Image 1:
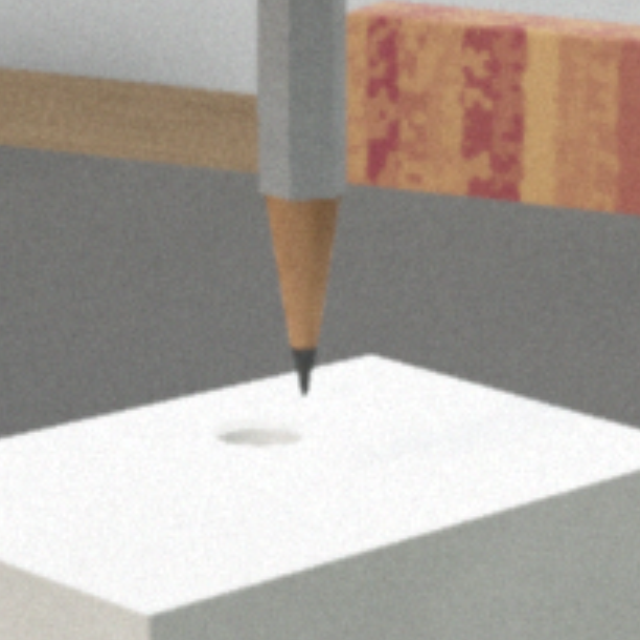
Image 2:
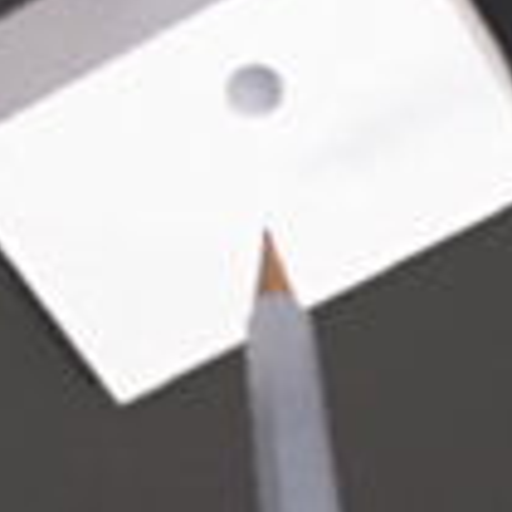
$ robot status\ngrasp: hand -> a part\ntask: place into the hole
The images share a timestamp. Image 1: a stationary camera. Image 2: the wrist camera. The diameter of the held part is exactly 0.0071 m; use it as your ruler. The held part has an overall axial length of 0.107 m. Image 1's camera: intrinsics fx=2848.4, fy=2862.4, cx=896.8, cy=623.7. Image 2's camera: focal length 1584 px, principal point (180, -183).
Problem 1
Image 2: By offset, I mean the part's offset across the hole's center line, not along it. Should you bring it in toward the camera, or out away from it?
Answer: In toward the camera
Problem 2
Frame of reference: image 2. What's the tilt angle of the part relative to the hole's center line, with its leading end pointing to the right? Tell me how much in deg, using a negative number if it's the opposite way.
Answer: 0
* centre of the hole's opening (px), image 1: (260, 432)
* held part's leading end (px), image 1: (304, 395)
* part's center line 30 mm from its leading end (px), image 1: (302, 23)
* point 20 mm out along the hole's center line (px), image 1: (257, 202)
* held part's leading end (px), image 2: (266, 226)
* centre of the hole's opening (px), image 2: (255, 94)
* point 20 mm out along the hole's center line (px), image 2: (266, 189)
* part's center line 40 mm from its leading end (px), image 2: (295, 477)
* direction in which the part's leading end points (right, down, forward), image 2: [-0.02, -0.34, 0.94]
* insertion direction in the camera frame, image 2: [-0.02, -0.34, 0.94]
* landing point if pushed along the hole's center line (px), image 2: (262, 193)
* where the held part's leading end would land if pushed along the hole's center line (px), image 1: (304, 477)
